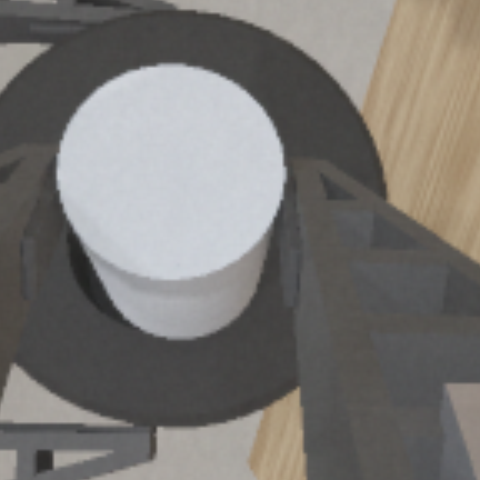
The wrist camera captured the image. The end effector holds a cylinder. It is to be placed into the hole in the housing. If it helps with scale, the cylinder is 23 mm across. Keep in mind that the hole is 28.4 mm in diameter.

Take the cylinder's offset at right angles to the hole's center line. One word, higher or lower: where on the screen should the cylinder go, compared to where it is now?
higher

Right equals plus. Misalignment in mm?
3 mm

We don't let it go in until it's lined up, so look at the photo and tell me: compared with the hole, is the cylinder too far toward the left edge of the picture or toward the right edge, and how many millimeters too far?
Toward the right edge, 3 mm

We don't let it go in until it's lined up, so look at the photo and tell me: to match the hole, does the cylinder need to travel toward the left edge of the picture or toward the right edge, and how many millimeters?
Toward the left edge, 3 mm

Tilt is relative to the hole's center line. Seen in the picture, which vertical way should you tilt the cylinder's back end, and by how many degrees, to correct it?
Down, 2°
